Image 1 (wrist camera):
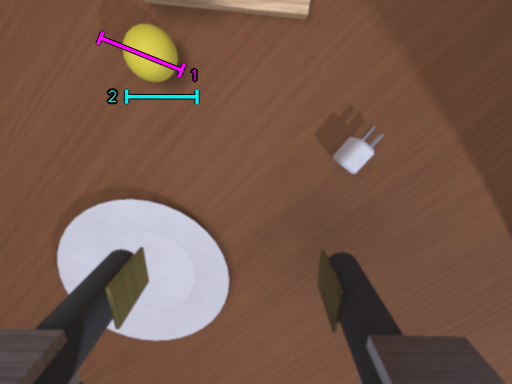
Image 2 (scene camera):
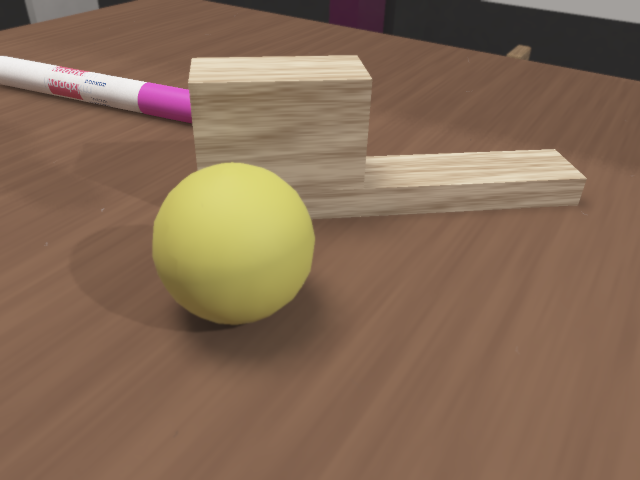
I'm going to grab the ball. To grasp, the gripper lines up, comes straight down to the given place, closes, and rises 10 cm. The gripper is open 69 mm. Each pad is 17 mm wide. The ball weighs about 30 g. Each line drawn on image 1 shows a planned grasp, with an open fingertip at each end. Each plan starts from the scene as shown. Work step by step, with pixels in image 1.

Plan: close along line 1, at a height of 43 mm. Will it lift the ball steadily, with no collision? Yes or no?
Open fingertips: (100, 37) and (181, 70)
Way in: clear.
The fingers overlap it by 3 mm from their tips.
They meet a corner or a slope.
That's too steep for friction to hold.
Answer: No

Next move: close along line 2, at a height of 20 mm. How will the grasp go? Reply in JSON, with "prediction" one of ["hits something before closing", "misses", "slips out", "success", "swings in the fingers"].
Open fingertips: (126, 96) and (197, 96)
Way in: clear.
Between the pads: nothing. They close 5 mm to the side of it.
Answer: {"prediction": "misses"}
